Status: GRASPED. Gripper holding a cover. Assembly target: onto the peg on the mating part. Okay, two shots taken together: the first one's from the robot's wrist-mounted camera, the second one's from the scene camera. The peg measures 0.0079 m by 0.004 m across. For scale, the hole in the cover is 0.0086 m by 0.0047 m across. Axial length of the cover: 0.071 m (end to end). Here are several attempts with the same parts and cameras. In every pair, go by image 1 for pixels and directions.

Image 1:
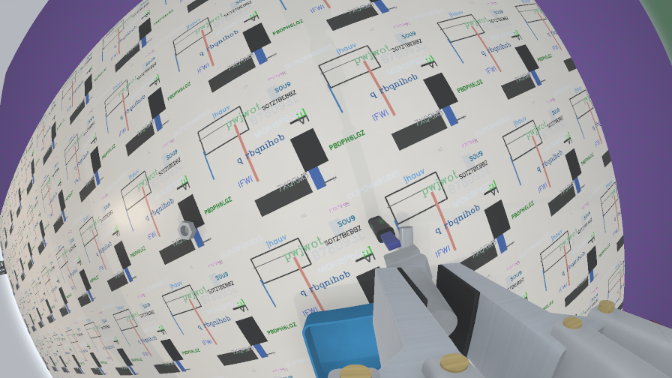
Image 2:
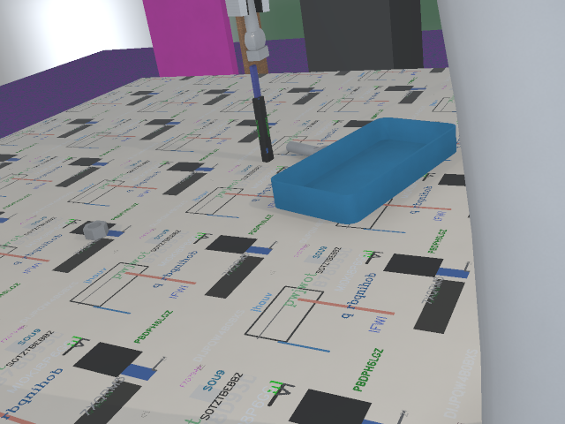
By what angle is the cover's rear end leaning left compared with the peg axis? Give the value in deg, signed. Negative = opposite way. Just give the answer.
+3
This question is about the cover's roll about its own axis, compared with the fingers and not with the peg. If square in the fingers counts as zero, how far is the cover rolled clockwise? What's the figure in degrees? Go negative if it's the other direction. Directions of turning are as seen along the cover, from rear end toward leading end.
-20
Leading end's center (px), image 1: [402, 261]
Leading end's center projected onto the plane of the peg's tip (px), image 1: [400, 258]

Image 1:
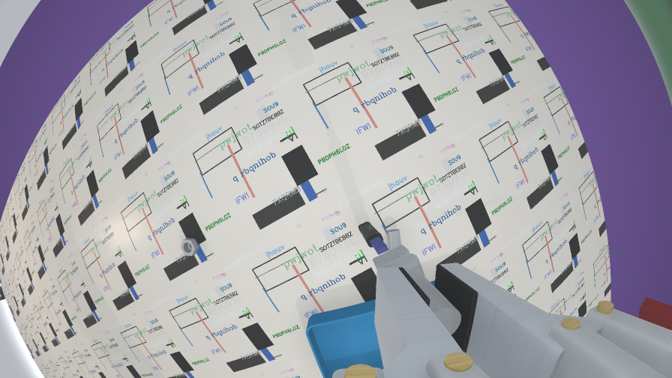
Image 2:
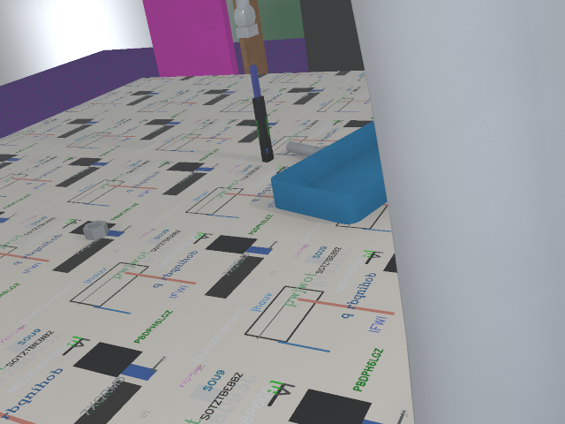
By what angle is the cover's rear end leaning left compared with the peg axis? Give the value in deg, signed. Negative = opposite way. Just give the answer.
0
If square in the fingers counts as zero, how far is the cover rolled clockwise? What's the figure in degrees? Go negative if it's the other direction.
-24
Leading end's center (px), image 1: [392, 262]
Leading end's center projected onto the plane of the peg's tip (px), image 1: [382, 250]

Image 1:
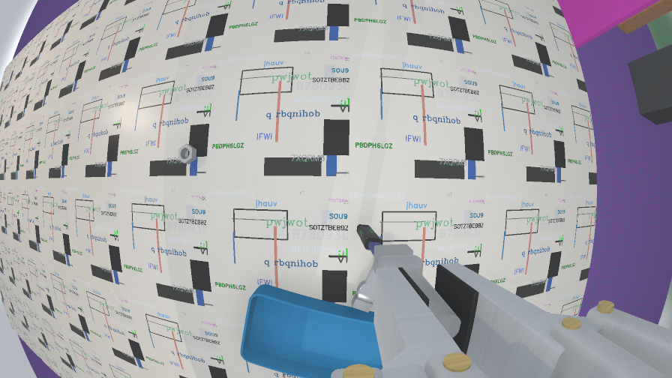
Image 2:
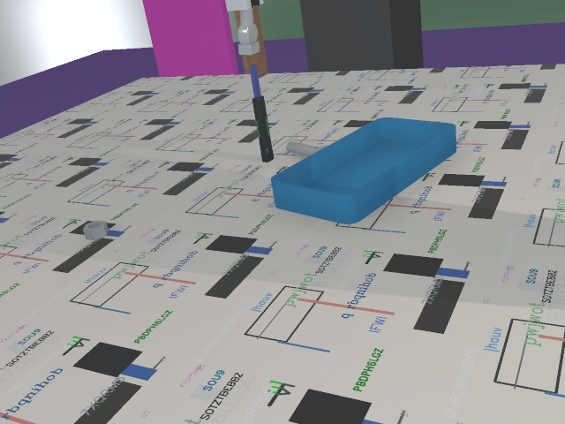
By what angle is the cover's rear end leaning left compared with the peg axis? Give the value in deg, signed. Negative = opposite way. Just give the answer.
-2
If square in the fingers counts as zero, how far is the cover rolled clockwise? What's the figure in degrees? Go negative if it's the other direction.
0
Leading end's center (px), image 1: [390, 257]
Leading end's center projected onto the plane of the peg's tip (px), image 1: [386, 252]

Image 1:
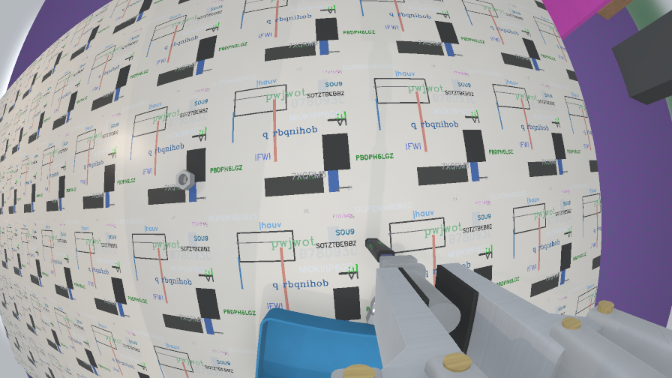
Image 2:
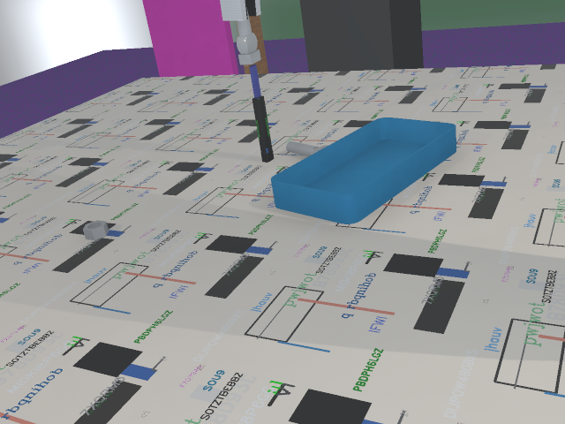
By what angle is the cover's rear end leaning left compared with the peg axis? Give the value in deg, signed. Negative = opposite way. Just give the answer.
+2
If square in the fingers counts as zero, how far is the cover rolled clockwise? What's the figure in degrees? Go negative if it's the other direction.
0
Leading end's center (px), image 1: [395, 268]
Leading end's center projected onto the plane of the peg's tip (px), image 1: [394, 267]

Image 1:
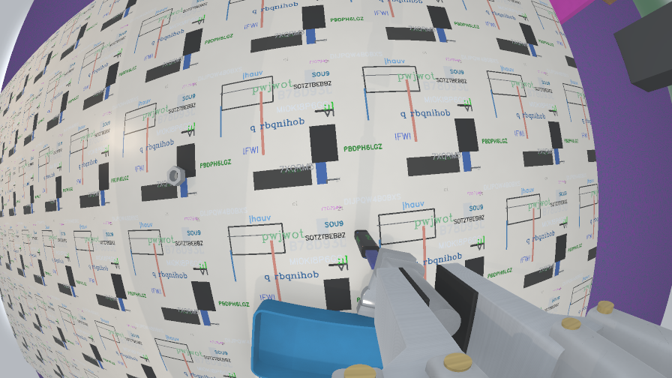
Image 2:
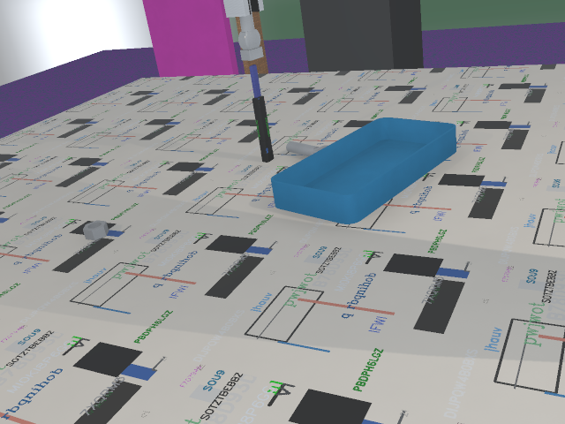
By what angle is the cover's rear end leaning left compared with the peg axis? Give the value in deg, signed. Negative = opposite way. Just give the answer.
0
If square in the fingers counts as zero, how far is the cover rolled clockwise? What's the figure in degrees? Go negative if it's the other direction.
+13
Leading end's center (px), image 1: [392, 263]
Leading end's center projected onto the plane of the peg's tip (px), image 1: [390, 260]

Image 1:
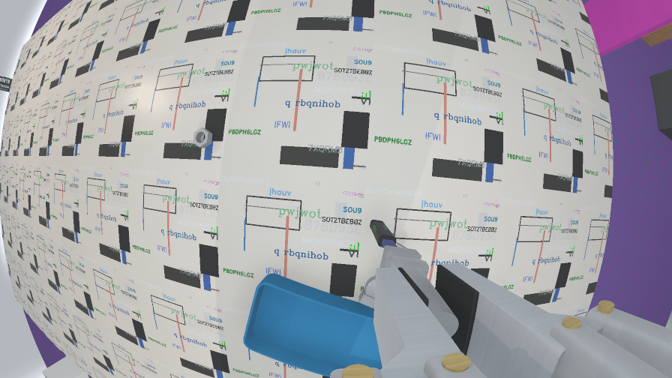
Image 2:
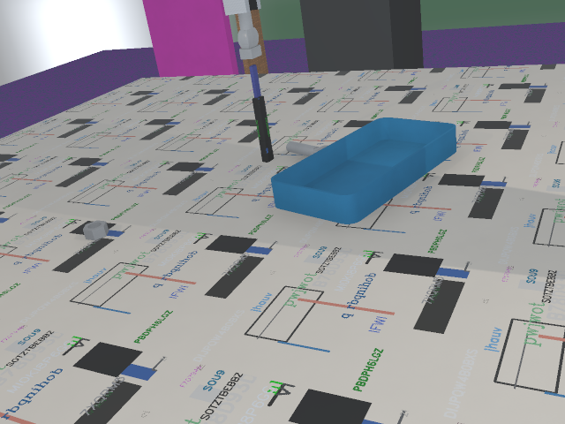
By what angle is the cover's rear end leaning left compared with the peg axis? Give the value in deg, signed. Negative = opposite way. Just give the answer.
0
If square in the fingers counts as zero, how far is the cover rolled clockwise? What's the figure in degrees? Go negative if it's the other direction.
+10
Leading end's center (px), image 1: [398, 260]
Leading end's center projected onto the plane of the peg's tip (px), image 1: [395, 255]
